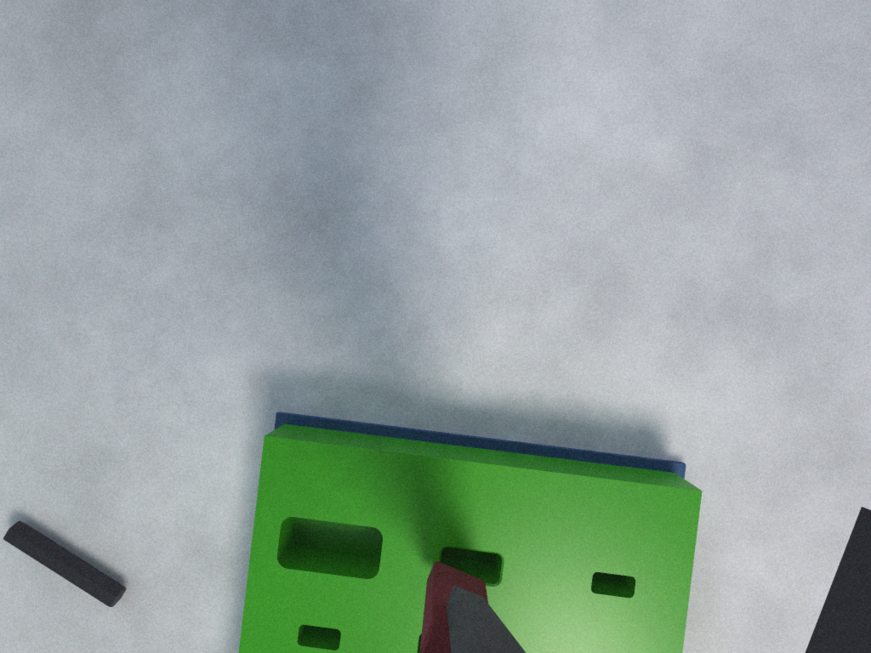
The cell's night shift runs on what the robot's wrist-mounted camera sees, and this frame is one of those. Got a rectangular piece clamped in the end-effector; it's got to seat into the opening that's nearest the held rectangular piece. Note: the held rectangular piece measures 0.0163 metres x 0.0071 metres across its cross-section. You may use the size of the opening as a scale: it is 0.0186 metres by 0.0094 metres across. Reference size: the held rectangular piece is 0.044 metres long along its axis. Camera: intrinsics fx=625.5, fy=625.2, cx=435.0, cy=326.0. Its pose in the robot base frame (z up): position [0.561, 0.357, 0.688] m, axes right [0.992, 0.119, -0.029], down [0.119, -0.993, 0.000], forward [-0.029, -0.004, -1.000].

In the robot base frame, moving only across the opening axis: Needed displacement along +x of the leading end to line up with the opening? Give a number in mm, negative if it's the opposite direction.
4.1
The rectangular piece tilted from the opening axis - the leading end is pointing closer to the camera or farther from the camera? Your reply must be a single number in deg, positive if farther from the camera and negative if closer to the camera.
2.2
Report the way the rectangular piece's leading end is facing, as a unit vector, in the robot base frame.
[0.00, -0.04, -1.00]
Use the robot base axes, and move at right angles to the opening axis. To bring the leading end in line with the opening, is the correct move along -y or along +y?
+y
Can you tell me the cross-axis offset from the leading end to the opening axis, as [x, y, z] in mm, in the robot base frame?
[4.1, 2.9, 0.0]
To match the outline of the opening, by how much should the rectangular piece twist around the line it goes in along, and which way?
Anticlockwise, 15.4°.
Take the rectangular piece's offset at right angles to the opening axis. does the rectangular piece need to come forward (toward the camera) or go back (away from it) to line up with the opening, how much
forward, 2.2 mm
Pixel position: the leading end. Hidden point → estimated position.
(456, 581)
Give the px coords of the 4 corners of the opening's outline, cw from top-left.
(442, 547), (502, 555), (499, 585), (438, 577)
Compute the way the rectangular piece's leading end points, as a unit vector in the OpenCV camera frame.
[0.02, 0.04, 1.00]
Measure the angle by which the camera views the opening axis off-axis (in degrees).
21.0
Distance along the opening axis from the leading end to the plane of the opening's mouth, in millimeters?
5.3 mm
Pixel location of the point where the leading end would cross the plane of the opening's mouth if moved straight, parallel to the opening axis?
(456, 574)
